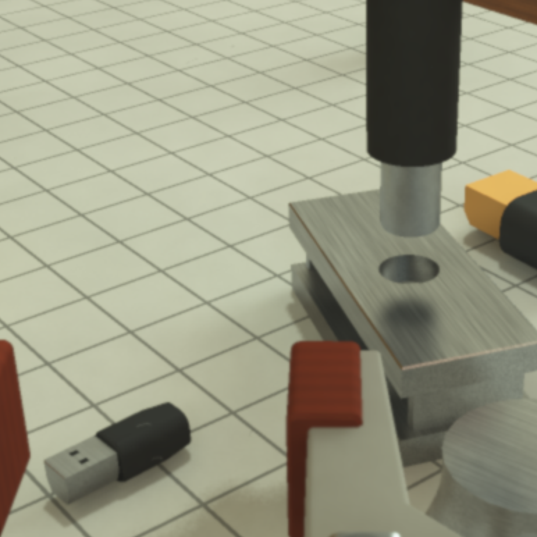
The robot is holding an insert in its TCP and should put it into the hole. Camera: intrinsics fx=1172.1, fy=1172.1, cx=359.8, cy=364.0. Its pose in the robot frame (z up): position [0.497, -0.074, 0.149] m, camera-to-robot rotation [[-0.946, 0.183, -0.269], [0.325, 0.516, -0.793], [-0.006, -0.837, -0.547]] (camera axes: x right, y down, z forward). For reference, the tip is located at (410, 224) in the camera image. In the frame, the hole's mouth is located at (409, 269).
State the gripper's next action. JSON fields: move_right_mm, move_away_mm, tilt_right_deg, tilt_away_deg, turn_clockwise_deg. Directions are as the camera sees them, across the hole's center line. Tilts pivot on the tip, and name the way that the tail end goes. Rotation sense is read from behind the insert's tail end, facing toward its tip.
{"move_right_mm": 0.0, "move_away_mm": 0.0, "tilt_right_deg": 0, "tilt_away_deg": 0, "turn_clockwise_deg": 0}

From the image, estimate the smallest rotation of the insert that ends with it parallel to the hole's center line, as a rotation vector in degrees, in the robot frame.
[0, 0, 0]

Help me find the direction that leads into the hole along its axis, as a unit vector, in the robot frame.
[0.00, 0.00, -1.00]
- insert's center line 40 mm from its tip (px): (413, 42)
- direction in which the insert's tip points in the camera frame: [0.01, 0.84, 0.55]

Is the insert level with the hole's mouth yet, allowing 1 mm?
no
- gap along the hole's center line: 11.0 mm
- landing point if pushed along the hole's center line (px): (409, 269)
